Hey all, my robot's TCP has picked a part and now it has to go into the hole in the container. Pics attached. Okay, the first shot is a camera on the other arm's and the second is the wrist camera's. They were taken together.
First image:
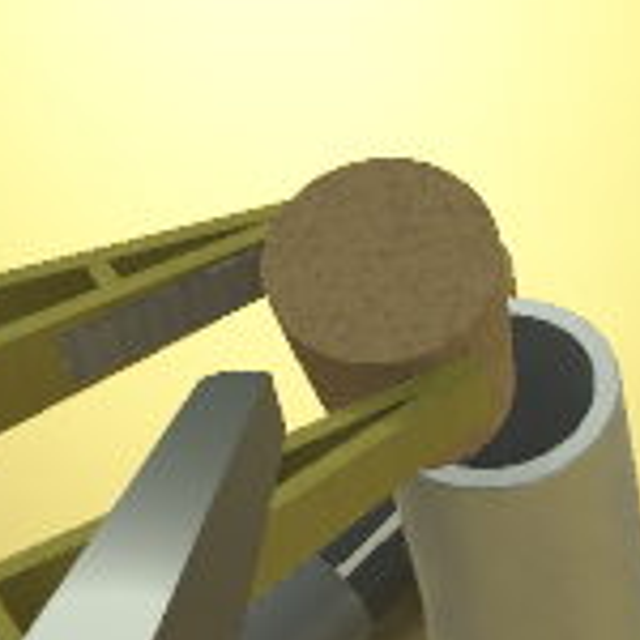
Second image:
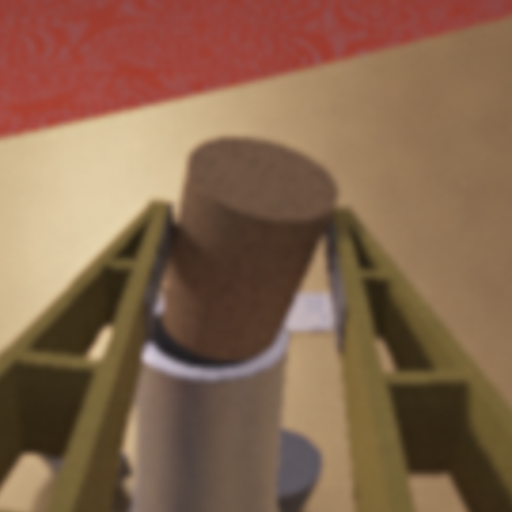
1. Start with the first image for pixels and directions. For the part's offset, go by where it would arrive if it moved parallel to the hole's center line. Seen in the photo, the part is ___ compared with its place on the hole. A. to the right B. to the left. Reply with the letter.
B

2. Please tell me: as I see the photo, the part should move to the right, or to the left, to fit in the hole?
To the right

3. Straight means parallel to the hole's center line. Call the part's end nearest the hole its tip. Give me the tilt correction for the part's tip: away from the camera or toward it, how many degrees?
Toward the camera, 12.5°

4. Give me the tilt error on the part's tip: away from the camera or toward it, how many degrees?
Away from the camera, 12.5°

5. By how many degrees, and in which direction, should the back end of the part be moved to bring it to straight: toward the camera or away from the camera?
12.5°, away from the camera

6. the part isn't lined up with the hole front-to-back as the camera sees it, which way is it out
forward, toward the camera

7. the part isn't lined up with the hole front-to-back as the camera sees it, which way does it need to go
back, away from the camera
